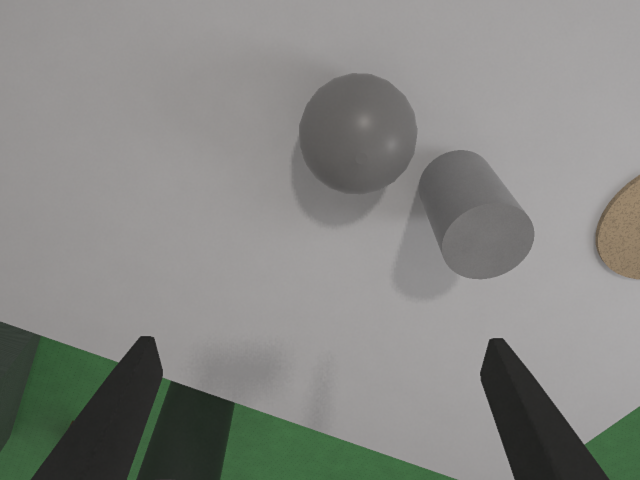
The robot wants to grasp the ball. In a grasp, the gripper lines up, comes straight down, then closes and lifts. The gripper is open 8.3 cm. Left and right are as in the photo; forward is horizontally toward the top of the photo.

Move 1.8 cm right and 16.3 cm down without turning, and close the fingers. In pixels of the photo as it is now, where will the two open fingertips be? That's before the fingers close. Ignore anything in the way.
(280, 134) and (430, 135)

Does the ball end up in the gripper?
Yes

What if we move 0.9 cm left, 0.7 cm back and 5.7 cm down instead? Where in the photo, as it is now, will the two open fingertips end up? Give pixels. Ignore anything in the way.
(183, 253) and (409, 254)

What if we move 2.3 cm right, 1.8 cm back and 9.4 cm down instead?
(280, 226) and (465, 227)

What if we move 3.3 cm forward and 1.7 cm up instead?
(97, 299) and (546, 301)

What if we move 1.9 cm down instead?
(178, 305) and (465, 307)
